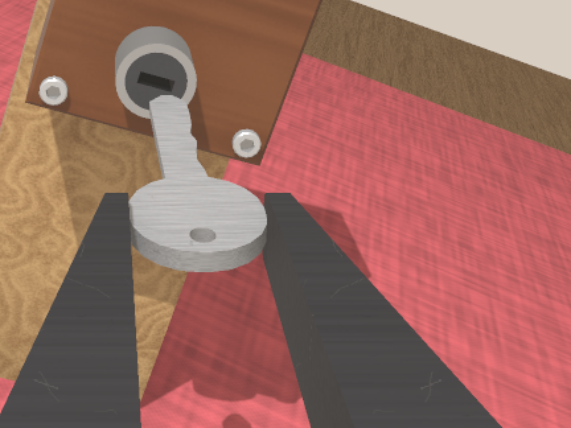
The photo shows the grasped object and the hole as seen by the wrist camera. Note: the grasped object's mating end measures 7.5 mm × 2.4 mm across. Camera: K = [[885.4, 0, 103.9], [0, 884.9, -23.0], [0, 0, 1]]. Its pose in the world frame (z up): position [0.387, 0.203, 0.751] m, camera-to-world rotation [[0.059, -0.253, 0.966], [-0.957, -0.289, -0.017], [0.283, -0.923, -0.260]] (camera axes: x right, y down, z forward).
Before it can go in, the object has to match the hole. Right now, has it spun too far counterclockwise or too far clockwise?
counterclockwise
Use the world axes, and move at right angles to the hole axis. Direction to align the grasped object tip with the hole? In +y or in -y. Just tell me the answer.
+y
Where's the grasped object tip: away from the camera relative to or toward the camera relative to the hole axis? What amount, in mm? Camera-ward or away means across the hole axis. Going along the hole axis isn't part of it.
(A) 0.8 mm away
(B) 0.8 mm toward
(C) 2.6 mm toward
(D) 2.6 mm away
A
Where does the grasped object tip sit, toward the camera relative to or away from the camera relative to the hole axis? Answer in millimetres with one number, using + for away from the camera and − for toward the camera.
0.8
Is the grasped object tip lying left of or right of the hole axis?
Right
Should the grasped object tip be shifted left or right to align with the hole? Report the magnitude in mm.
Left, 1.5 mm
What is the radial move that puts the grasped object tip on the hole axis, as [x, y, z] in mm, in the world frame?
[-0.1, 1.7, 0.0]
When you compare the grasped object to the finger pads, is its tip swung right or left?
Left
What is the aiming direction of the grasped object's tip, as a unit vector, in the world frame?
[0.99, 0.11, 0.01]
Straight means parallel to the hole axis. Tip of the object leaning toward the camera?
Yes
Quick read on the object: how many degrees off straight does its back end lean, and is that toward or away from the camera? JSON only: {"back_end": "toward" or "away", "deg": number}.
{"back_end": "away", "deg": 2}
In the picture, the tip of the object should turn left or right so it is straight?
right
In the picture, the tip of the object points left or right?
left
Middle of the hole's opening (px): (156, 81)
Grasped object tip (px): (166, 100)
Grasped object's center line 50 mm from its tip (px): (201, 241)
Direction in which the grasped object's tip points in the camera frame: [-0.04, -0.30, 0.95]
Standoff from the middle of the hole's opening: 8.9 mm
